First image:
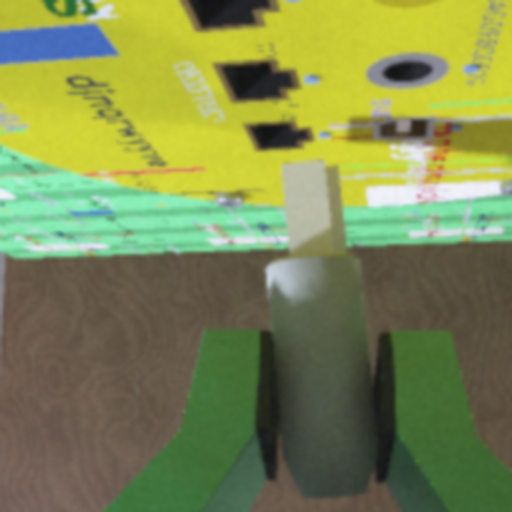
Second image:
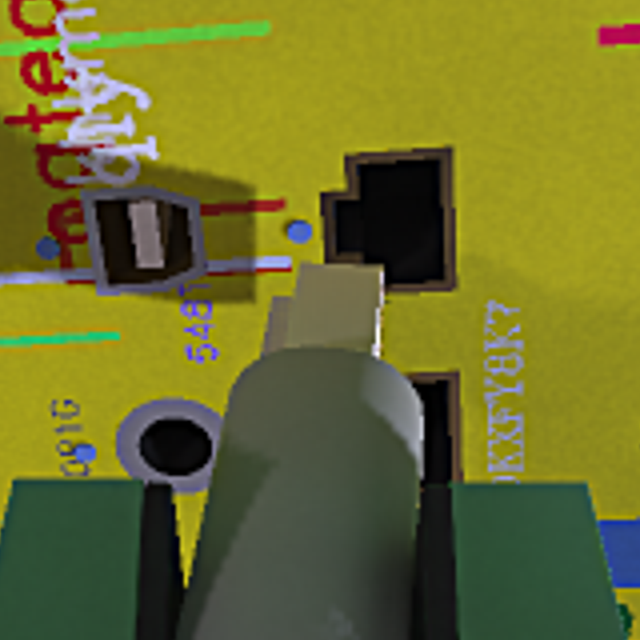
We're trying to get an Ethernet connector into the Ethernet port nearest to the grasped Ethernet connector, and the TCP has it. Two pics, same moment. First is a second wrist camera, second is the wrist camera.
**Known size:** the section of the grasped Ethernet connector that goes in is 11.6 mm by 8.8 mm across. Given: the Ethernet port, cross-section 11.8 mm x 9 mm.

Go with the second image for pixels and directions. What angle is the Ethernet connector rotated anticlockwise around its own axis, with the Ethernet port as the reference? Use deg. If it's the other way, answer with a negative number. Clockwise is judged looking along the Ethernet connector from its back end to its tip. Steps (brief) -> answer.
Across its tip, its midline runs from x=286, y=320 to x=395, y=326
Matched to the Ethernet port, that would run from x=286, y=324 to x=395, y=323
So it's rolled about 4° clockwise
Answer: -4

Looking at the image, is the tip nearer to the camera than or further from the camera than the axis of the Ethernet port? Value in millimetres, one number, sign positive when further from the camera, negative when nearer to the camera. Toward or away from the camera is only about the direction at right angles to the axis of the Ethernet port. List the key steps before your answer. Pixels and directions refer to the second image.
The second image: tip at x=340, y=323, Ethernet port at x=401, y=223
The first image: tip at x=303, y=172, Ethernet port at x=274, y=136
Let g be the gap along the axis, d the offset away from the second image's camera, and s the offset to the right in the second image
s ≈ -5.3 mm
In the second image it looks 7.7 mm out along the axis: 0.51 g + 0.86 d + 0.03 s = 7.7
In the first image it looks 5.6 mm out along the axis: 0.94 g - 0.34 d + 0.04 s = 5.6
Solving: g = 7.8 mm, d = 4.5 mm
Answer: 4.5

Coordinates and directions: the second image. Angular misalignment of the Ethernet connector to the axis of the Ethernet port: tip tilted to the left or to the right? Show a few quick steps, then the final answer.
Tip at x=340, y=323
30 mm back along its center line: x=305, y=571
If it were straight, that would be at x=343, y=571
The difference has a component of 38.3 px to the left
At about 14.98 px/mm, that's 38.3 / 14.98 = 2.6 mm
Its back end leans asin(2.6 / 30) = 5° that way, so its tip points to the right
Answer: right

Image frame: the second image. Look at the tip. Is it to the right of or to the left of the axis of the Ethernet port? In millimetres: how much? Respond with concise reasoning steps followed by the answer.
Tip at x=340, y=323, Ethernet port at x=401, y=223
Gap along the axis ≈ 7.9 mm
Pushed straight in, it lands at x=340, y=272
Its miss has a component of 63.6 px to the left
Scale that way ≈ 12.06 px/mm
Offset = 63.6 / 12.06 = 5.3 mm
Answer: left, 5.3 mm

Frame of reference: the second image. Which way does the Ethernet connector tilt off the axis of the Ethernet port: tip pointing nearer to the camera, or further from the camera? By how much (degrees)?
0°
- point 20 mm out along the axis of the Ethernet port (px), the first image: x=274, y=253
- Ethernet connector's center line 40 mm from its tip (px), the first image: x=328, y=426
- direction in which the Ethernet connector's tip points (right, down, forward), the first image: [-0.08, -0.98, 0.18]
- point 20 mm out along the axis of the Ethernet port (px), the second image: x=411, y=361
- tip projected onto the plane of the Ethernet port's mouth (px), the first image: x=303, y=125

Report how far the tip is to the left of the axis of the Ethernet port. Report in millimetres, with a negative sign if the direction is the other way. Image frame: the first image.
-4.8

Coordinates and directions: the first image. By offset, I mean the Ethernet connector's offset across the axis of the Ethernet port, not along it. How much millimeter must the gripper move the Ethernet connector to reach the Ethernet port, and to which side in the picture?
4.8 mm to the left

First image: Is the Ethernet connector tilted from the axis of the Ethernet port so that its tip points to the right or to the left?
left
